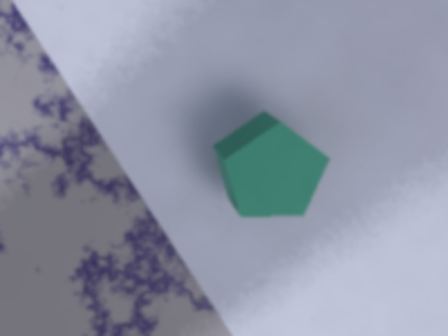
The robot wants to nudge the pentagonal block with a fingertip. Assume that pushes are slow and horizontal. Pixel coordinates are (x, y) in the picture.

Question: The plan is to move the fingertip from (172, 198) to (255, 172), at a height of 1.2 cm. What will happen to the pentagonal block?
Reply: It slides along with almost no turn.

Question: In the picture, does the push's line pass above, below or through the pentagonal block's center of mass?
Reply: Through it

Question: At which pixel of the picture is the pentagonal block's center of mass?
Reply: (267, 167)

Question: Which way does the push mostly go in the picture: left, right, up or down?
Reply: right
